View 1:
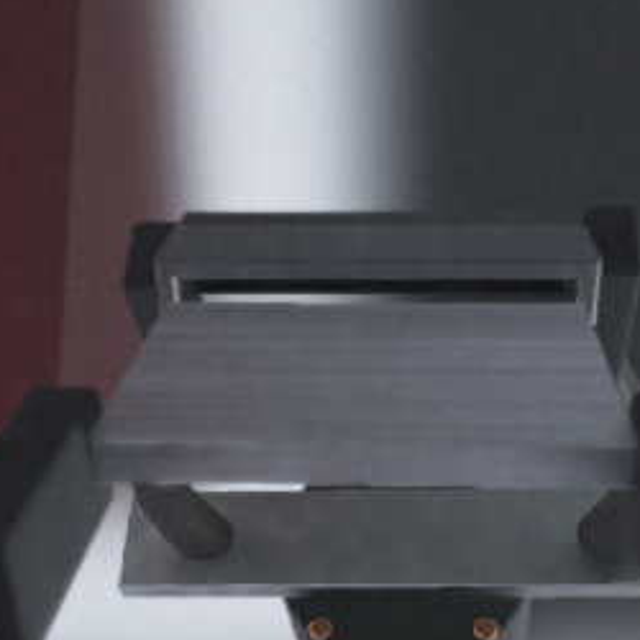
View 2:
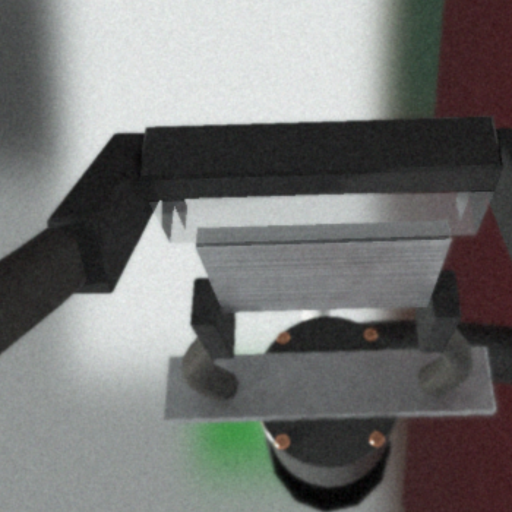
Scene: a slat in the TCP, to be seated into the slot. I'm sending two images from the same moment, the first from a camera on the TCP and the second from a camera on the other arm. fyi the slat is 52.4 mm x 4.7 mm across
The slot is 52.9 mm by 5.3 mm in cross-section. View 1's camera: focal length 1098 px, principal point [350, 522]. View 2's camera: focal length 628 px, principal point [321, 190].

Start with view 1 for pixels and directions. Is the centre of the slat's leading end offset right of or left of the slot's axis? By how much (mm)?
0.0 mm
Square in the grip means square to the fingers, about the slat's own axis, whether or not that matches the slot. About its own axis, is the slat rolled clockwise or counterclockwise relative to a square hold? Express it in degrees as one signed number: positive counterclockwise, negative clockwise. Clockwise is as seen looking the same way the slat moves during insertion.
0
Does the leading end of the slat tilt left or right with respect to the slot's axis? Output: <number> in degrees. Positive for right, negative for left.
0
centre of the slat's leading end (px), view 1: [373, 320]
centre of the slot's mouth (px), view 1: [375, 299]
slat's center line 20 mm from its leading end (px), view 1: [367, 384]
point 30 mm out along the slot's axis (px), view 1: [366, 392]
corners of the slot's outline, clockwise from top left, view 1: [176, 279], [578, 280], [575, 319], [179, 317]
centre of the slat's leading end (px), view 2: [322, 233]
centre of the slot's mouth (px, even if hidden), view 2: [322, 215]
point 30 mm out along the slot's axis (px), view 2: [324, 276]
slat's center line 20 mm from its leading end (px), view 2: [324, 272]
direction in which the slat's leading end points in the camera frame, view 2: [-0.02, -0.51, -0.86]
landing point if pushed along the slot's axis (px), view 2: [322, 215]
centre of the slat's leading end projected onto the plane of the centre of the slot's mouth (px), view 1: [375, 299]
